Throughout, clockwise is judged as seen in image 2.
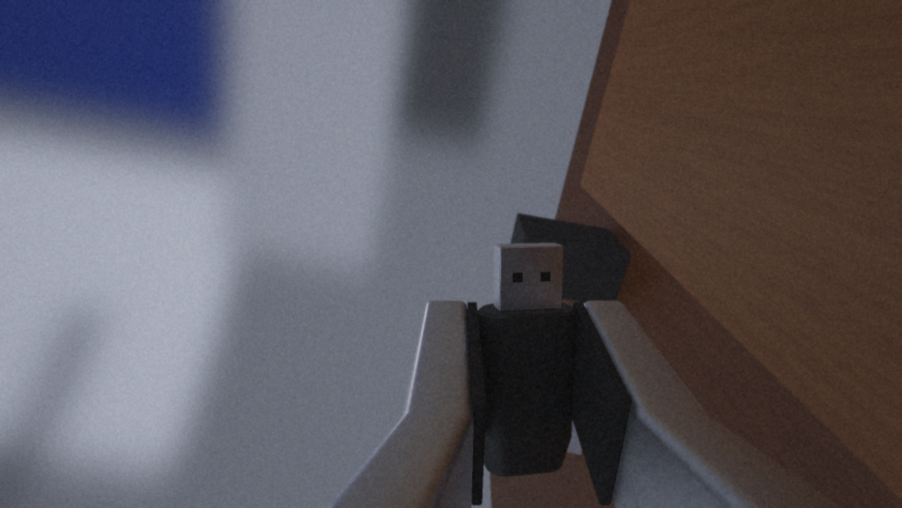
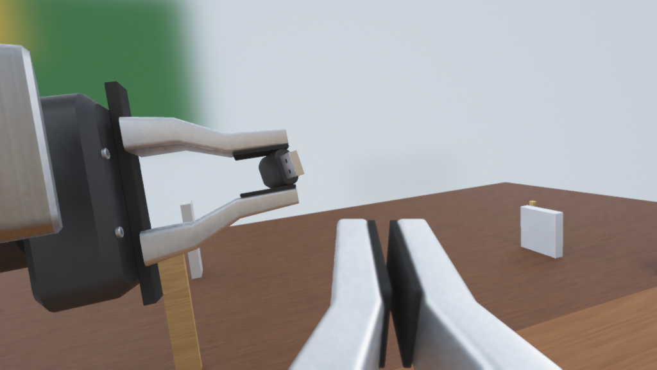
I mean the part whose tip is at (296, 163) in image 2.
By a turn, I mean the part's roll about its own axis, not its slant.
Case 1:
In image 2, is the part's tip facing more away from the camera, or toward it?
Toward
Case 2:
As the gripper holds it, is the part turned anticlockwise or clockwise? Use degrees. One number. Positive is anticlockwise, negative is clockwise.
9
